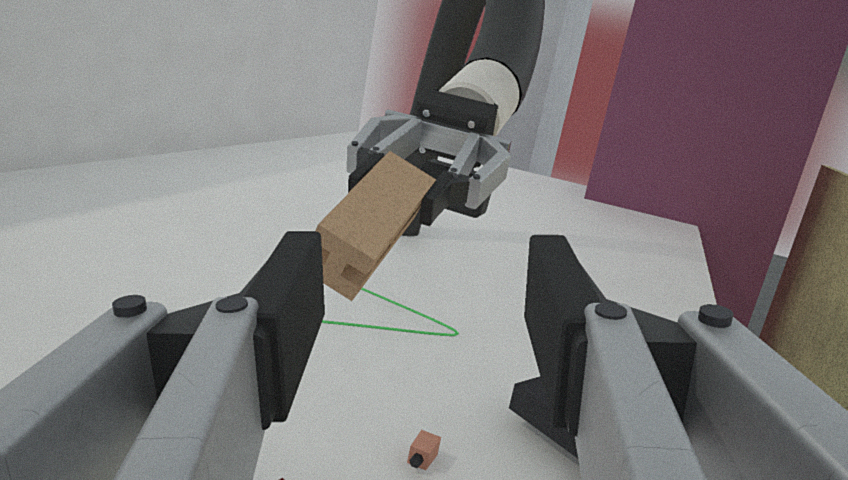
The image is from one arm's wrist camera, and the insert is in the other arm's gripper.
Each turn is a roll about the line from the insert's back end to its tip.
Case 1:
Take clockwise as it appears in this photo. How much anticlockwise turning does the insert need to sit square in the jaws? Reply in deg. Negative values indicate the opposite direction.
19.7
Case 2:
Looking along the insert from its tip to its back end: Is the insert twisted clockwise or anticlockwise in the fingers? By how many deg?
clockwise, 19.7°
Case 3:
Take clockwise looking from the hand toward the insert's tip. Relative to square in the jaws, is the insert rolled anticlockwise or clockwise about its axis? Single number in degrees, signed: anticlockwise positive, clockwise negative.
19.7
